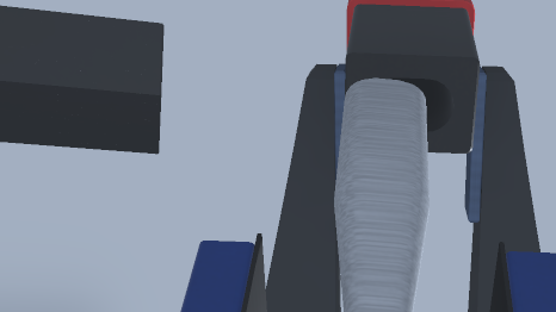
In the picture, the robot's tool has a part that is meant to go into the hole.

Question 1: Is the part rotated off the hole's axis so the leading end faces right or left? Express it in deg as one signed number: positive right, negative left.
0.1
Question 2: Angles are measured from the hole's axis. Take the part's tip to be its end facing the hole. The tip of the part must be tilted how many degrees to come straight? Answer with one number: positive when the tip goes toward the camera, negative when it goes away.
-8.7°
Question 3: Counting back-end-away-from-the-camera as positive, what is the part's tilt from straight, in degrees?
8.7 degrees
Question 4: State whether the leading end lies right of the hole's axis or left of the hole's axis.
Left
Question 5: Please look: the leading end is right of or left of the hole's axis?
Left
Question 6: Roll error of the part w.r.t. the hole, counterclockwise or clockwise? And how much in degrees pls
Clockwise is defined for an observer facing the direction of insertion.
Clockwise, 3.3 degrees
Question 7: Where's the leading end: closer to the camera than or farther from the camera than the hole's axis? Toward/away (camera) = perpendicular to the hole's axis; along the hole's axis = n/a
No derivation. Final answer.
Closer
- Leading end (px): [385, 91]
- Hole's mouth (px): [410, 105]
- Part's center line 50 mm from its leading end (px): [379, 266]
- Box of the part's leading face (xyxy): [362, 78, 409, 105]
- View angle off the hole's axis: 19.6 degrees
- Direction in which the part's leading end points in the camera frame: [0.01, -0.64, 0.77]
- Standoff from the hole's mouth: 9.1 mm
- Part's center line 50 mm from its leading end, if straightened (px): [380, 218]
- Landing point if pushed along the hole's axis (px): [386, 75]
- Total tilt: 8.7 degrees
